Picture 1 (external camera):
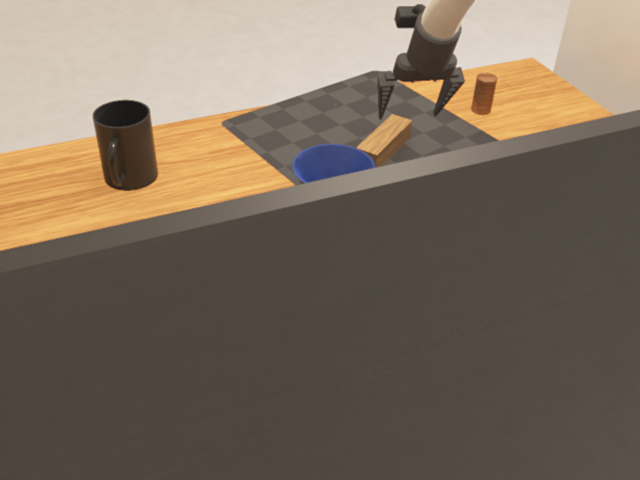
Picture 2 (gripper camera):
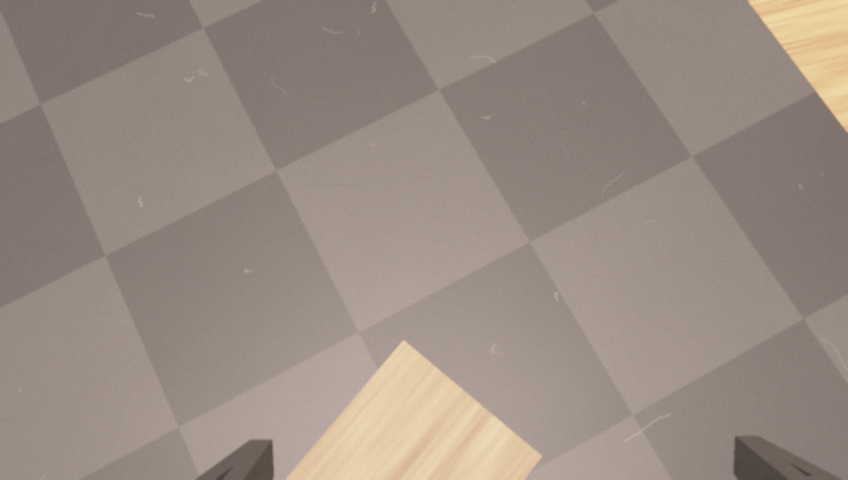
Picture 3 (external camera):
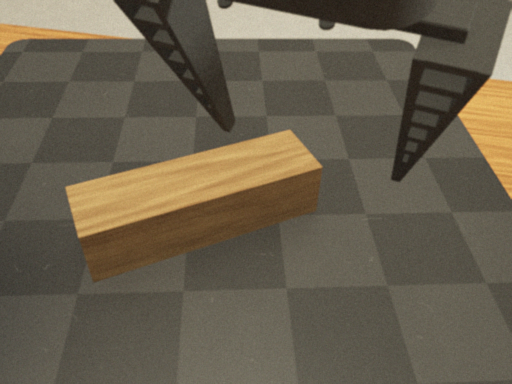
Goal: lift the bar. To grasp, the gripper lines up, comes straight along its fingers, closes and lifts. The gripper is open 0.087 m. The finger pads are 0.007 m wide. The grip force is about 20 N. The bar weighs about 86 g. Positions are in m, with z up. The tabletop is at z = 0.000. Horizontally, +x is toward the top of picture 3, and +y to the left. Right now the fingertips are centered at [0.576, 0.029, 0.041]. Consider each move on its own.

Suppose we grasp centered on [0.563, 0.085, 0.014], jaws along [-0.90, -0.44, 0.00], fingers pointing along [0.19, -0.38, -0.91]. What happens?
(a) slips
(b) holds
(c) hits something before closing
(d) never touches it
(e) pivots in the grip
b

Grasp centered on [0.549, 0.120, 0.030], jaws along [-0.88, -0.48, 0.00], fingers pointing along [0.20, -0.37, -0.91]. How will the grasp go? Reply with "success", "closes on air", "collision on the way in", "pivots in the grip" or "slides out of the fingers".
success

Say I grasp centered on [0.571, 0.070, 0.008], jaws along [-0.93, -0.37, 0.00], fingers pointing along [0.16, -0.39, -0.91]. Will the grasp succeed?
Yes.

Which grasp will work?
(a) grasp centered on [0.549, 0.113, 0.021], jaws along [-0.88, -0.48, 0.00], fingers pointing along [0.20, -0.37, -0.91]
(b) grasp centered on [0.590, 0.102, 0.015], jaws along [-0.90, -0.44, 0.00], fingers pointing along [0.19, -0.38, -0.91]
(a)

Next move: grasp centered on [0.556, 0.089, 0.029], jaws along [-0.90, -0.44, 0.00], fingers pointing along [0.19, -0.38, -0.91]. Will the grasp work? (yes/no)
yes

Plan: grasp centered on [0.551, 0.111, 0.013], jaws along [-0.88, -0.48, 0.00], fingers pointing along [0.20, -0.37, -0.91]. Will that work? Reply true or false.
true

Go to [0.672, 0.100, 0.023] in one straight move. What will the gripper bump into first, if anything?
Nothing

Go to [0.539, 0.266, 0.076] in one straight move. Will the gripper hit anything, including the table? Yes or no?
No
